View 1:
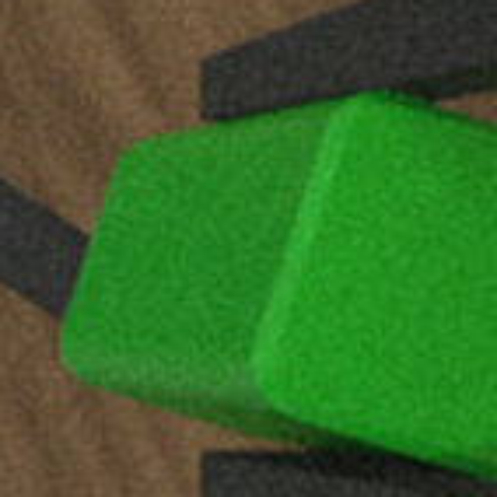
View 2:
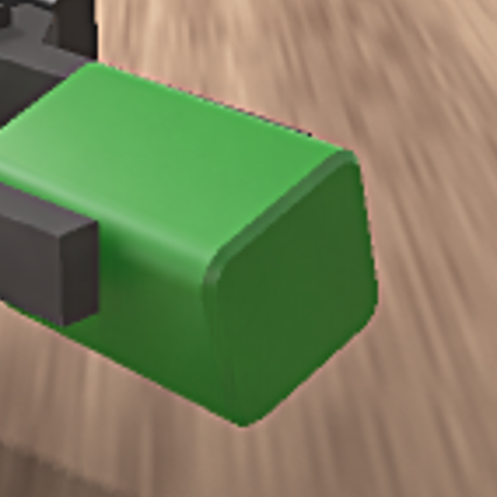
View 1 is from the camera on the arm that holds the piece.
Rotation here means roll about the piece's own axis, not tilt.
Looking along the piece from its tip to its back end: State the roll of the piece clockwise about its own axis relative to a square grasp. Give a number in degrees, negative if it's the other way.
-18
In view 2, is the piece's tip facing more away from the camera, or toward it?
toward
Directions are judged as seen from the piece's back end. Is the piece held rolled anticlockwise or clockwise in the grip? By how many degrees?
clockwise, 18°
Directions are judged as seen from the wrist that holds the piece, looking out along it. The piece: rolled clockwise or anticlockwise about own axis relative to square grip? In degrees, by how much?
clockwise, 18°
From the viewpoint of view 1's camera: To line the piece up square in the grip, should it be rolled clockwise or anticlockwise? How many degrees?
anticlockwise, 18°
